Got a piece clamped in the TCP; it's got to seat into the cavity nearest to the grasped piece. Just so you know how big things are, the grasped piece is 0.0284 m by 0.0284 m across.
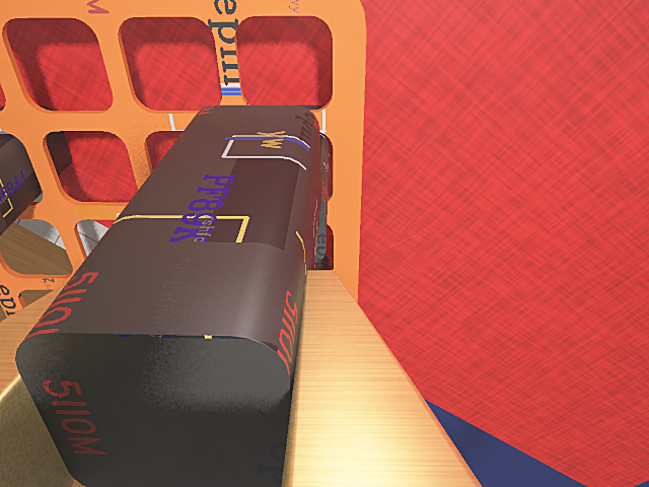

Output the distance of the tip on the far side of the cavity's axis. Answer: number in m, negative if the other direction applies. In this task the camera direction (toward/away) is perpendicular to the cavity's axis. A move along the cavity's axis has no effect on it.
0.0023
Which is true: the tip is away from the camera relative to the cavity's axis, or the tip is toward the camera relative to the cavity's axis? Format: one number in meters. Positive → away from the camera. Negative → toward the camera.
0.0023
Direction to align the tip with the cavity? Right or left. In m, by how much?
left, 0.0009 m
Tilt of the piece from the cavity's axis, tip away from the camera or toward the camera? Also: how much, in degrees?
away, 2°
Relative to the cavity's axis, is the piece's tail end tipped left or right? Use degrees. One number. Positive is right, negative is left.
-1
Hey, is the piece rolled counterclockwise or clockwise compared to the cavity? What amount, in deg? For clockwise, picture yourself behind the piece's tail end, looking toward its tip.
0°
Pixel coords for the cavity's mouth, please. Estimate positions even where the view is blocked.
(285, 67)
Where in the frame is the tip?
(259, 165)
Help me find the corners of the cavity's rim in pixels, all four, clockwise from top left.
(232, 16), (332, 15), (332, 112), (243, 113)
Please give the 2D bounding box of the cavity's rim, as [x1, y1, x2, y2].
[232, 15, 332, 113]
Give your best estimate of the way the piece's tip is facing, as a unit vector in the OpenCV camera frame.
[0.04, -0.55, 0.84]
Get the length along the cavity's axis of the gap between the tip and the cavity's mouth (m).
0.0682 m
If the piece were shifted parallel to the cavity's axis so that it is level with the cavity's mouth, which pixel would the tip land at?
(285, 74)
